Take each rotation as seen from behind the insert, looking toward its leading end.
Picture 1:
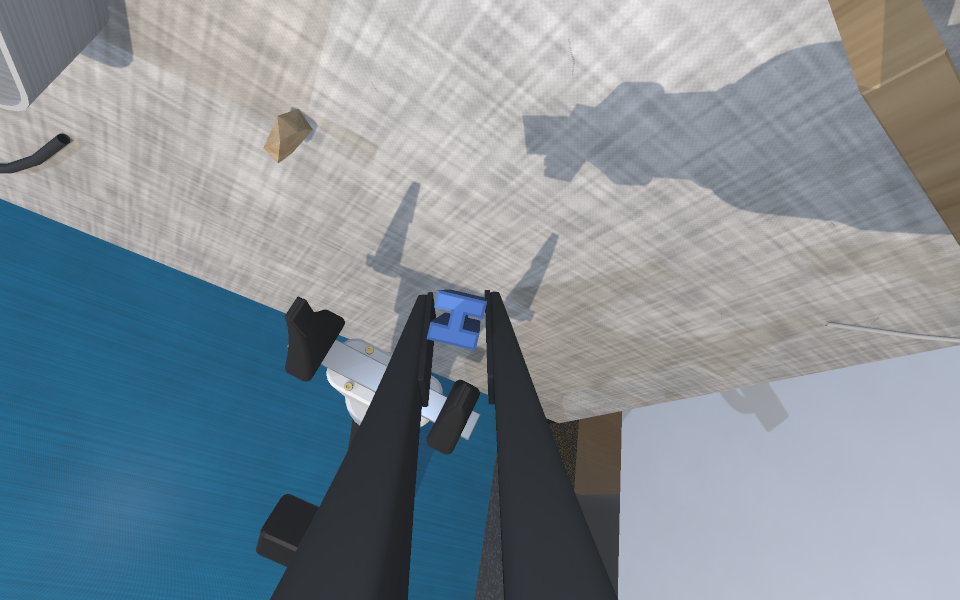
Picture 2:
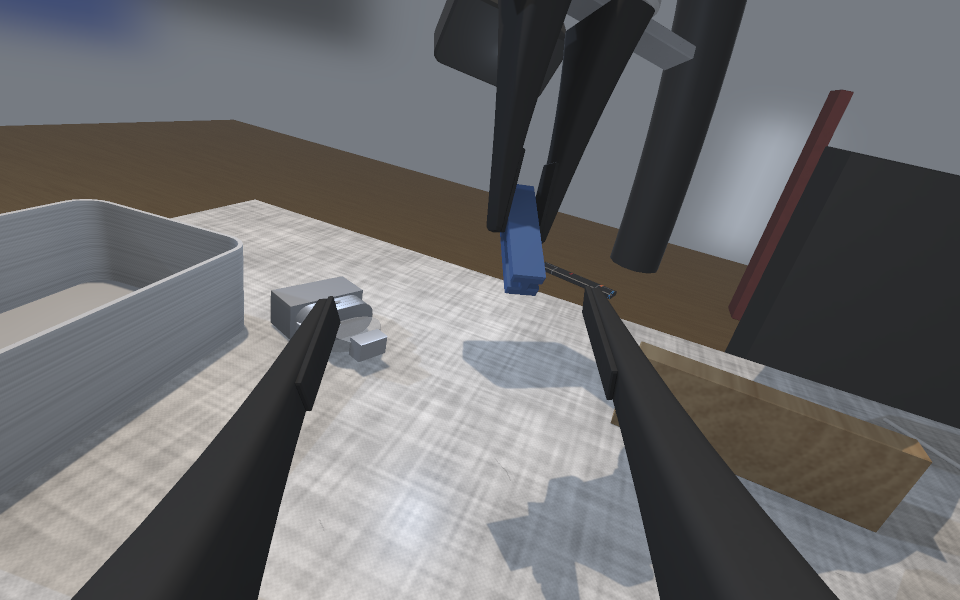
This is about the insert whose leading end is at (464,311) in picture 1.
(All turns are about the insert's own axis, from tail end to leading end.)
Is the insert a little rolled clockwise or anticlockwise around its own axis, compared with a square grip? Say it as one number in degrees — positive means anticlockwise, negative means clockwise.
-16

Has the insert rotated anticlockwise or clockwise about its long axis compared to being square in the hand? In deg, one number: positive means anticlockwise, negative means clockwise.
-16
